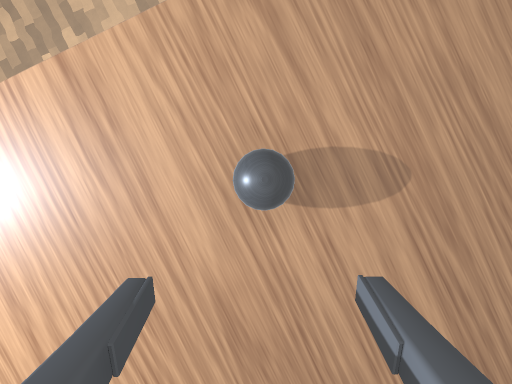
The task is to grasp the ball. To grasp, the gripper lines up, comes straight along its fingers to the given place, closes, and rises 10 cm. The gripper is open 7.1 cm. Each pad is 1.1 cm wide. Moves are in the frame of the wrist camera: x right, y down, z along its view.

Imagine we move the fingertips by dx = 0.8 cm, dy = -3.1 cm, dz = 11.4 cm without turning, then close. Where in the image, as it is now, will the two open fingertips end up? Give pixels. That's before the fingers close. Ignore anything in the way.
[218, 195] and [315, 195]

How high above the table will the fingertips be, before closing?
5.5 cm

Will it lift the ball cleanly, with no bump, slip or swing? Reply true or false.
false

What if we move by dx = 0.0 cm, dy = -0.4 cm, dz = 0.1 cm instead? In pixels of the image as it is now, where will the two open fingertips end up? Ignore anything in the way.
[155, 275] and [355, 274]

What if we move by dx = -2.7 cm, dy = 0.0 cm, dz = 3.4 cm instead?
[120, 264] and [273, 263]

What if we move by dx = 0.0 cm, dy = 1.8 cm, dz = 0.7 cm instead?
[160, 332] and [350, 330]
